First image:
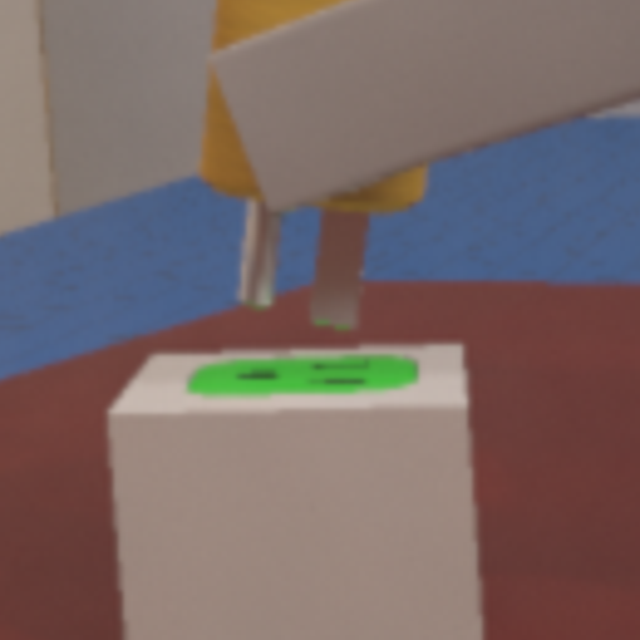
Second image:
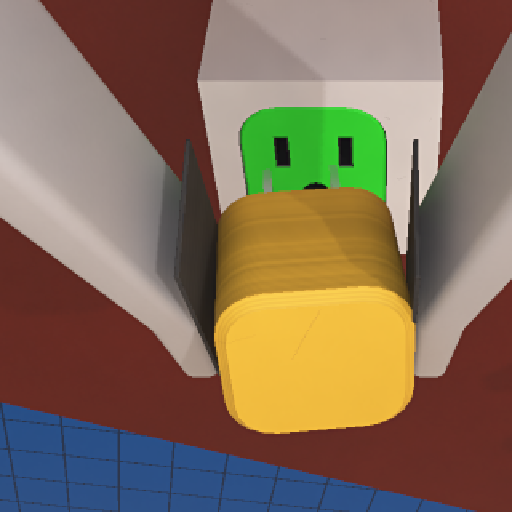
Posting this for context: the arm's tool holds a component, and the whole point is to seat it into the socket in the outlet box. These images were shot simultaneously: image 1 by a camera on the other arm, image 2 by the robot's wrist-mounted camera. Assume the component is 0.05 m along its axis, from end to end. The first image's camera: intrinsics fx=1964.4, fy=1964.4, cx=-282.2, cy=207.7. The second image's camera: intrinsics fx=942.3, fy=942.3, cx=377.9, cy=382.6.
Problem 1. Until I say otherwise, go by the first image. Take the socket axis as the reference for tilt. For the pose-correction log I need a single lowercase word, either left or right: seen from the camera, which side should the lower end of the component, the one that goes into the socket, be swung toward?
right

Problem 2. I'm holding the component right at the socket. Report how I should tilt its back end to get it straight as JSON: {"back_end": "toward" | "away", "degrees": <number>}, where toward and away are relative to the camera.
{"back_end": "away", "degrees": 7}

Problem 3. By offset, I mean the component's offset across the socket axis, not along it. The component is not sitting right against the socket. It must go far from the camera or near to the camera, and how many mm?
Near to the camera, by 2.1 mm.

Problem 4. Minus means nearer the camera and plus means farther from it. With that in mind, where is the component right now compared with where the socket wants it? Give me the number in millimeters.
+2.1 mm
